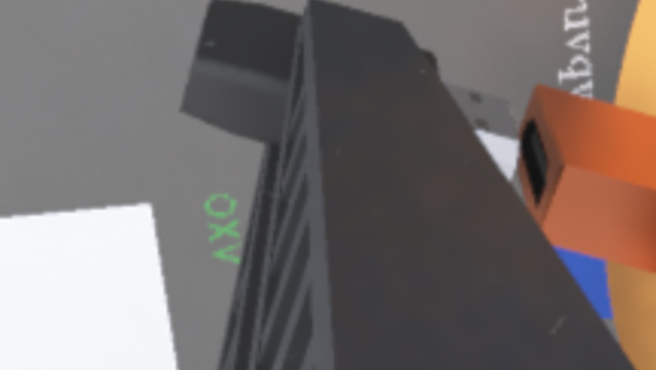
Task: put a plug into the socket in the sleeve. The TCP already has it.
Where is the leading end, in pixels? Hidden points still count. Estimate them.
(508, 137)
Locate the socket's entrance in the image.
(534, 156)
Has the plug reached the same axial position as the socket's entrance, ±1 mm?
no
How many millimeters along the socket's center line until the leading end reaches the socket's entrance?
3 mm
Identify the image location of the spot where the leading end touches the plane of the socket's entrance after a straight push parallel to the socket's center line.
(535, 145)
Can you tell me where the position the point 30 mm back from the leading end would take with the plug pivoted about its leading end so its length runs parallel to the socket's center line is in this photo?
(251, 66)
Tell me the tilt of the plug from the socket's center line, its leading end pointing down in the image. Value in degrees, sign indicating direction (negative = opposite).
0.0
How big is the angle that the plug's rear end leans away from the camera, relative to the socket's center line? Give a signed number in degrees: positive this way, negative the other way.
0.0
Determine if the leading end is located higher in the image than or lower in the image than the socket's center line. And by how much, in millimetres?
higher, 1 mm
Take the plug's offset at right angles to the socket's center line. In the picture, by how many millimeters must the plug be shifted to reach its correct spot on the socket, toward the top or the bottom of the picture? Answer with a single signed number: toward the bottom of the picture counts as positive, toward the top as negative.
+1 mm
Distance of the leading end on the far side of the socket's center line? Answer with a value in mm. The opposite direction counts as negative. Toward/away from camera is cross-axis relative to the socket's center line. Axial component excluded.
0
